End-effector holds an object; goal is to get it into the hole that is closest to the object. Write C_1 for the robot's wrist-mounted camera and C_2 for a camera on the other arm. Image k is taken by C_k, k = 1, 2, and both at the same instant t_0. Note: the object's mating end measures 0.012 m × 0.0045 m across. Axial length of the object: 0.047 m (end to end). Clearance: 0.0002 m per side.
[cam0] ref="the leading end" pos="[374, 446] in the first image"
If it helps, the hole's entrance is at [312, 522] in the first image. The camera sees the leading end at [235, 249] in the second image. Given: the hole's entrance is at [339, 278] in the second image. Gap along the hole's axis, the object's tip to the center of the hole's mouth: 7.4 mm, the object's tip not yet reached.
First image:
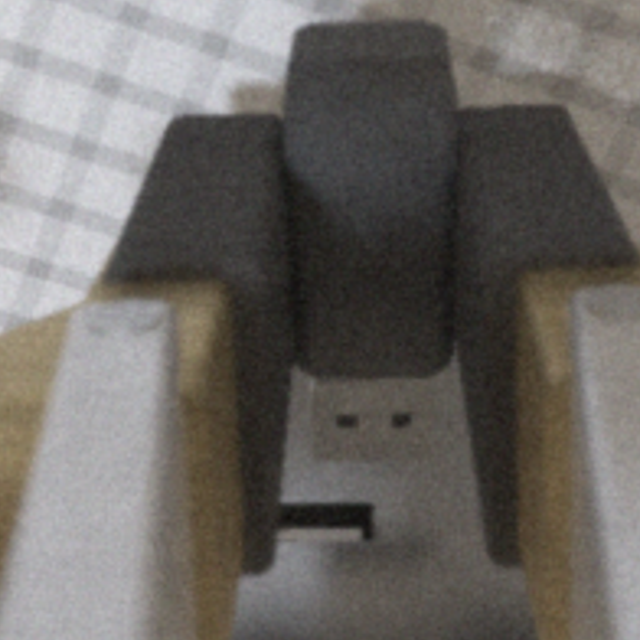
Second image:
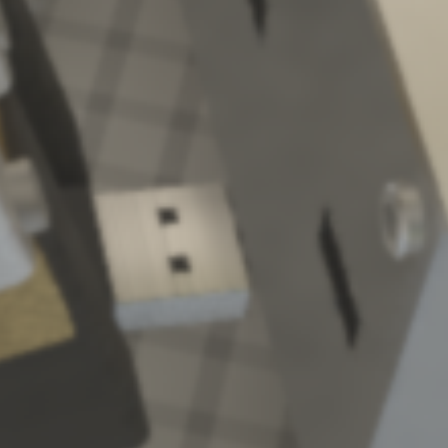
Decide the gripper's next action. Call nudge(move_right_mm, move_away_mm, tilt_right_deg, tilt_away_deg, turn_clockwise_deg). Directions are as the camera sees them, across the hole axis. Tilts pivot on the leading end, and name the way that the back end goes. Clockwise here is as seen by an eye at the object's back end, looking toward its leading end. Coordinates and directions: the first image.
nudge(-6.5, -2.5, -1, 0, 2)

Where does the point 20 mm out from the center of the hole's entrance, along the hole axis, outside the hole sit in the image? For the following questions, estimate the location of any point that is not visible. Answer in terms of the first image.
[303, 372]

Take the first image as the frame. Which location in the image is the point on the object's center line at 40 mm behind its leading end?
[370, 109]

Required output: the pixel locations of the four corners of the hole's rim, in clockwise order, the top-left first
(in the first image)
[253, 503], [374, 503], [374, 541], [249, 541]

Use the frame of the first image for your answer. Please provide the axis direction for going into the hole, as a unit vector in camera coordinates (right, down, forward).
[0.02, 0.86, 0.50]

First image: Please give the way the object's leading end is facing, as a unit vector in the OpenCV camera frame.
[0.01, 0.86, 0.50]

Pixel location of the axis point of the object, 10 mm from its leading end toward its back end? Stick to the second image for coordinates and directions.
[123, 261]

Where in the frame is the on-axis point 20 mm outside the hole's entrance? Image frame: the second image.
[109, 306]

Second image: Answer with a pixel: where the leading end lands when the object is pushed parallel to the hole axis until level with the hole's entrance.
[316, 239]

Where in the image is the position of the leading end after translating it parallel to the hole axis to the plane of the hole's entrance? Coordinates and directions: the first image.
[376, 499]

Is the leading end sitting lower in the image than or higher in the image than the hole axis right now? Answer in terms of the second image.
higher

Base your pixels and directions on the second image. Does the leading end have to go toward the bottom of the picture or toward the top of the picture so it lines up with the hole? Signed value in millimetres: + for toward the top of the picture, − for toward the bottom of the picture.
-3.6
